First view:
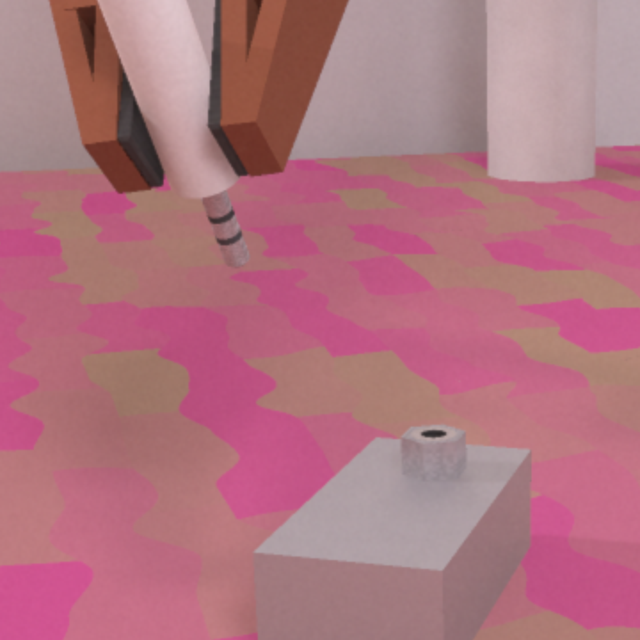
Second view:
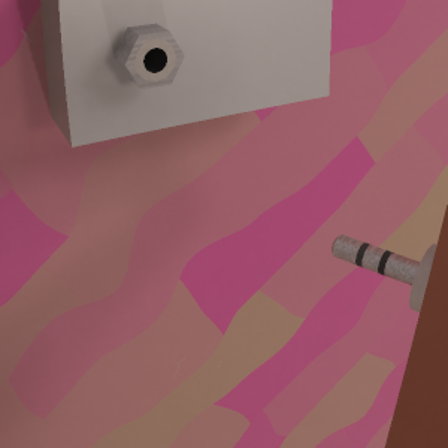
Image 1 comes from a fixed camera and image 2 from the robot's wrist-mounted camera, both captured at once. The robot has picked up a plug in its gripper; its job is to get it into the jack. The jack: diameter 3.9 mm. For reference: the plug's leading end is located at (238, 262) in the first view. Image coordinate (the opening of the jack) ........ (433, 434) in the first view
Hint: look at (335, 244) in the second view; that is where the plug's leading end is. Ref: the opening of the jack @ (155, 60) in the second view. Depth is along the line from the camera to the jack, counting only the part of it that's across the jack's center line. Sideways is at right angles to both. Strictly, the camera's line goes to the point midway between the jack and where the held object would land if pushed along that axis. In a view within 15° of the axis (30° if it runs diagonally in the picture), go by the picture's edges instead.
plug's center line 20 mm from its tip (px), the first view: (192, 137)
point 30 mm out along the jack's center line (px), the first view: (430, 233)
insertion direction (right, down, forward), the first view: [0.00, 0.95, 0.30]
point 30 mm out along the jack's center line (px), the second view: (242, 121)
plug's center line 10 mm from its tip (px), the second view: (398, 267)
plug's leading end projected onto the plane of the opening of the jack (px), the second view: (246, 174)
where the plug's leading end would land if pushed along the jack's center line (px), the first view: (249, 454)
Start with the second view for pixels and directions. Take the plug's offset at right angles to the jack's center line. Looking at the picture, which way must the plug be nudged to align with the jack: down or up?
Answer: Up
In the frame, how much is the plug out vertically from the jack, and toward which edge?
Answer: 5.5 mm, toward the bottom edge
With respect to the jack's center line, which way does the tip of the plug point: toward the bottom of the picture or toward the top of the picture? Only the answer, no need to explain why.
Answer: down
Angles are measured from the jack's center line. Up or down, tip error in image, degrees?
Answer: Down 15°
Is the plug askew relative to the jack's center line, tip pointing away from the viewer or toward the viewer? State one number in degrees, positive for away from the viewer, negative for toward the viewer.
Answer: -22
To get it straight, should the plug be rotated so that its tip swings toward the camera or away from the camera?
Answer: Away from the camera
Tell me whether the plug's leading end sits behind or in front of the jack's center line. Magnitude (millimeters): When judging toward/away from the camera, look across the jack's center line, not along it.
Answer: behind, 26.9 mm
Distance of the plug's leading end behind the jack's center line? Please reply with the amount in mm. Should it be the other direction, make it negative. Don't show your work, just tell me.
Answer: 26.9
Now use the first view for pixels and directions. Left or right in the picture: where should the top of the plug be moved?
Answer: Right
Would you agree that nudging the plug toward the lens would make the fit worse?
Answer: Yes
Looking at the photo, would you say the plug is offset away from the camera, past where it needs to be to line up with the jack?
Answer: No
